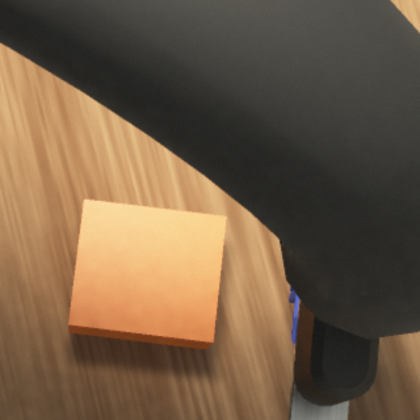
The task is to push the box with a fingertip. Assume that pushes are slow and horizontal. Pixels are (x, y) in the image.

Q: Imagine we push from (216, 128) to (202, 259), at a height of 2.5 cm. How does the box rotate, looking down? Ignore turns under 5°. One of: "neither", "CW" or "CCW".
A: CW
